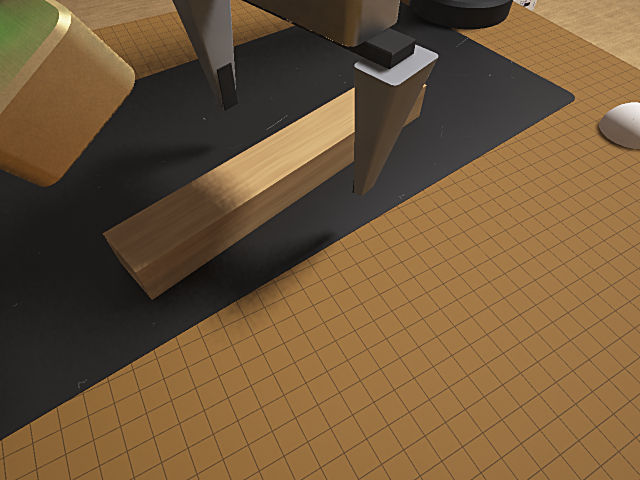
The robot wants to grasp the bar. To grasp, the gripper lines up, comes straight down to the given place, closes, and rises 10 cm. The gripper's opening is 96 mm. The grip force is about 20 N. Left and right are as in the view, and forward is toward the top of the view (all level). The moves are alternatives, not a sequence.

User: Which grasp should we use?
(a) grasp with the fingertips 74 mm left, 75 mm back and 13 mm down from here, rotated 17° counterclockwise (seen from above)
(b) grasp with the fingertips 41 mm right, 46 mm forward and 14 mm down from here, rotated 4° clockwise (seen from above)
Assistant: (b)

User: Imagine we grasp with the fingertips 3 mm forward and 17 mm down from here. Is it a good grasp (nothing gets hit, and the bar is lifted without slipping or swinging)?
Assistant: Yes

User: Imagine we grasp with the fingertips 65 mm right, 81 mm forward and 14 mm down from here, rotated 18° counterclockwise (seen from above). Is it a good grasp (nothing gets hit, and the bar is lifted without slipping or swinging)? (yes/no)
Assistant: no

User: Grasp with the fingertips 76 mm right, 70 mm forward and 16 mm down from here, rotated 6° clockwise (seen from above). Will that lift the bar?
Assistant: Yes

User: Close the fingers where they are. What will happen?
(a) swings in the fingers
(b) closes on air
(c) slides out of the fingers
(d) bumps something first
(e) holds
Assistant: b

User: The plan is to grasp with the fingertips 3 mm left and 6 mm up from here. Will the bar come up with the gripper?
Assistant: No.
